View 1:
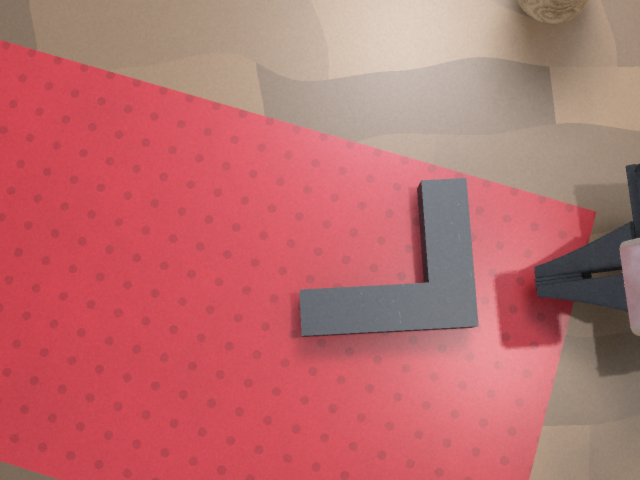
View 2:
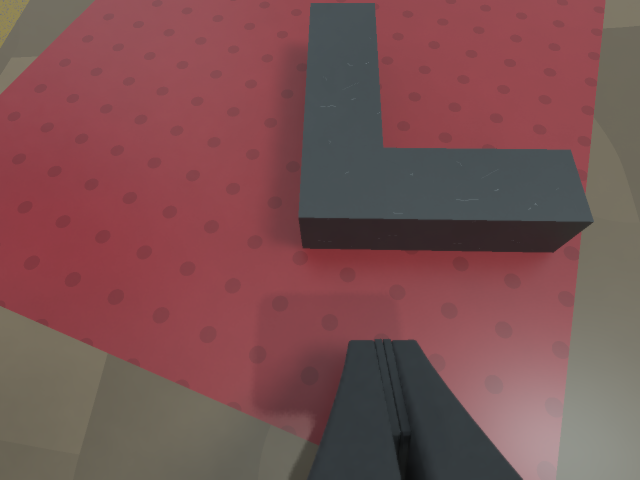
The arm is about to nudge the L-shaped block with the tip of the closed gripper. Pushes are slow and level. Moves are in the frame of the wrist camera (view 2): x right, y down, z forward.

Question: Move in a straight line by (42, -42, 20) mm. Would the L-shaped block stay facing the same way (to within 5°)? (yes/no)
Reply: no
